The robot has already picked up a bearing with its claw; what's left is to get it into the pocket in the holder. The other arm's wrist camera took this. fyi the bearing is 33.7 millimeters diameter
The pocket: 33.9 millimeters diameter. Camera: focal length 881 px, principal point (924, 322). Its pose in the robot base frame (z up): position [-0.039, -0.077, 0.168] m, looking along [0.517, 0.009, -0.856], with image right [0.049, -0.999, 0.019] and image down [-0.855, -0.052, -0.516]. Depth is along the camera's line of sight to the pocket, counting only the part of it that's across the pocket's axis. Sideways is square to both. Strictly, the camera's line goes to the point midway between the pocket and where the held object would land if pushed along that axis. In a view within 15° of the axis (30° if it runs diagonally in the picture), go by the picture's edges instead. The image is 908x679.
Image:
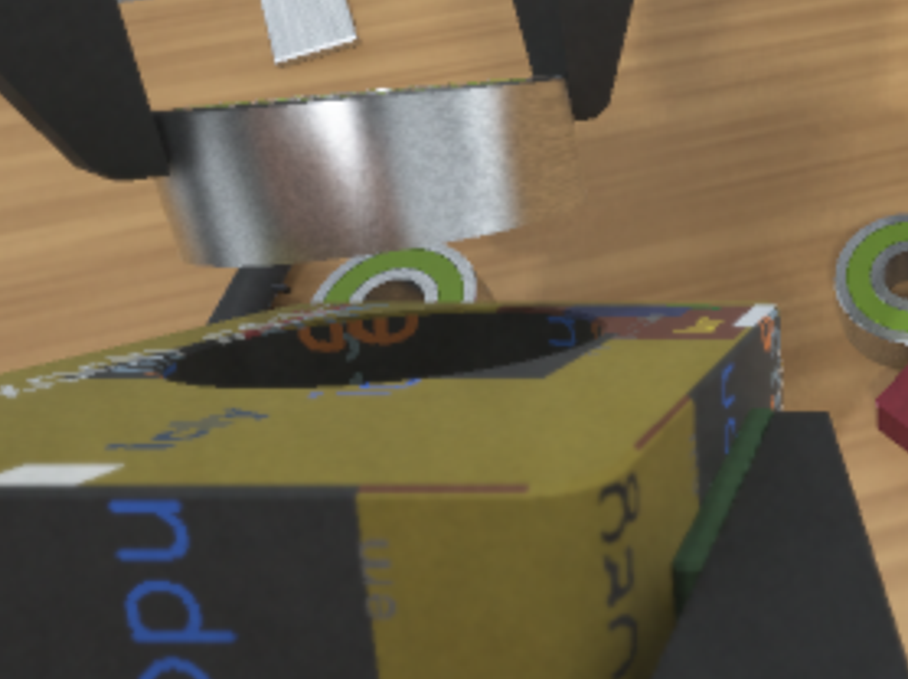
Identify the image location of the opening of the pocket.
(404, 339)
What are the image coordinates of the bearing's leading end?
(403, 221)
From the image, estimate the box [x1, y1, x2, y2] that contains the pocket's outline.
[160, 307, 602, 386]
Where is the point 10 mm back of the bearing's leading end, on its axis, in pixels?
(375, 114)
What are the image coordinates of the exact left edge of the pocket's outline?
(164, 361)
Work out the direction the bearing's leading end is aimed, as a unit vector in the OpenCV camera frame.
[0.08, 0.95, 0.31]
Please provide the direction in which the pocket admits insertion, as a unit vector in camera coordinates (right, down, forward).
[0.00, 0.98, 0.19]
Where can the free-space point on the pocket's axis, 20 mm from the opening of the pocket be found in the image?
(379, 113)
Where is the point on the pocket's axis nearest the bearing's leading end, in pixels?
(392, 226)
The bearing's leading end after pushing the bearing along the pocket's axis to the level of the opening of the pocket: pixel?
(414, 326)
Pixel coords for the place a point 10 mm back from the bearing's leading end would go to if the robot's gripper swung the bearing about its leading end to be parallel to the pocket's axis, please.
(391, 113)
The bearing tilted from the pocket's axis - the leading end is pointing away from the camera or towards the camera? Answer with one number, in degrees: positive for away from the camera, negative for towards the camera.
+4
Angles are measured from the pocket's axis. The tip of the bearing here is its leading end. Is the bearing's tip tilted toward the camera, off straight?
No.
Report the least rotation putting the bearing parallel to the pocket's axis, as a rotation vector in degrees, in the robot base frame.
[3, 7, -3]
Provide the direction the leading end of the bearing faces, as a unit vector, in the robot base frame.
[-0.65, -0.12, -0.75]
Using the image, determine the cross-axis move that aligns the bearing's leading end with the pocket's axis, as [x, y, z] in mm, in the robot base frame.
[-3.9, -2.6, 4.6]
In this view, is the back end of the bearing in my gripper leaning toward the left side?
Yes
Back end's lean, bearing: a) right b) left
b
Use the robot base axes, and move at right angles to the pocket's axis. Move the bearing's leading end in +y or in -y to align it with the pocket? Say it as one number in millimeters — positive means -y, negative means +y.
+2.6
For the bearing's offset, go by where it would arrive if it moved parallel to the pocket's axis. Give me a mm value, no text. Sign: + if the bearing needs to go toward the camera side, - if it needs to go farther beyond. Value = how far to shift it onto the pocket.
6.5
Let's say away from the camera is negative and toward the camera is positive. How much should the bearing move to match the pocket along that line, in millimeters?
+6.5 mm
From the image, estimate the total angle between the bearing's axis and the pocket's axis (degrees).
8 deg
